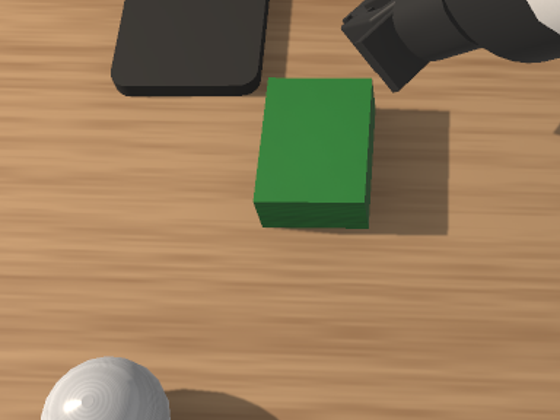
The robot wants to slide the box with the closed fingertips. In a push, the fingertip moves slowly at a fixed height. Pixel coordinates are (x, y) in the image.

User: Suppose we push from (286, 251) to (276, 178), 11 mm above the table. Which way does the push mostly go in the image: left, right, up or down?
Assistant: up

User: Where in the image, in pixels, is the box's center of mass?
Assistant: (317, 152)

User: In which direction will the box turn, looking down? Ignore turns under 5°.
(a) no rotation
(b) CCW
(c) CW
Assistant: c
